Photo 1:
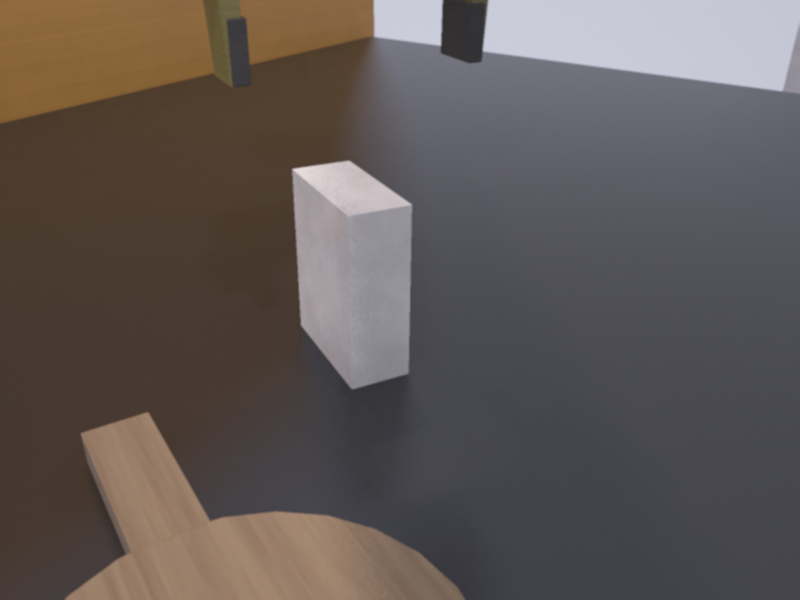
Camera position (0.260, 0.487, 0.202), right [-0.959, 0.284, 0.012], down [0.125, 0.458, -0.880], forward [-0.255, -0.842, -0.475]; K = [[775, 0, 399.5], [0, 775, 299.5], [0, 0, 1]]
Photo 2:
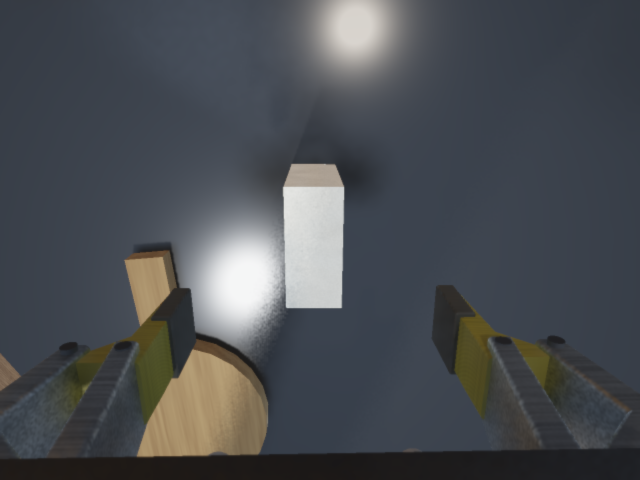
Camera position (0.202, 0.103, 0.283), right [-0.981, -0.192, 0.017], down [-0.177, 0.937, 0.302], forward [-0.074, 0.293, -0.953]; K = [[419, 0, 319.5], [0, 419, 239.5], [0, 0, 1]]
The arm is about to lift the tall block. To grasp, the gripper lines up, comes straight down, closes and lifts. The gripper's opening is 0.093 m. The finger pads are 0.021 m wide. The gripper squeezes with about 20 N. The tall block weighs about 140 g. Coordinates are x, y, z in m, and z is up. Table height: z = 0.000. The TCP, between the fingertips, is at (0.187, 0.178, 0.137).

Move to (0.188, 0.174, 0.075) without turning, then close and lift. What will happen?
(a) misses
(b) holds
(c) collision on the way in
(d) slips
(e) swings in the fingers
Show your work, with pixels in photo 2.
Open fingertips: (223, 252) and (400, 250)
Their height above the table: 0.075 m
Way in: clear.
The fingers overlap it by 0.009 m from their tips.
Width at the pads: 0.028 m
Once gripped, the pads press on it head-on.
Weight: about 140 g
Center of mass: (313, 227), 0.004 m horizontally from the middle of where it's gripped
The pads can hold that.
Answer: b

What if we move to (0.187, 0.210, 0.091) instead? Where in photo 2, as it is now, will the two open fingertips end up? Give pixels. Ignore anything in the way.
(211, 327) and (392, 325)

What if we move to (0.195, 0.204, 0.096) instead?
(194, 319) and (381, 317)

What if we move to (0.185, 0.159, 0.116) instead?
(215, 252) and (435, 250)

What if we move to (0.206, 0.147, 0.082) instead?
(190, 199) and (382, 198)
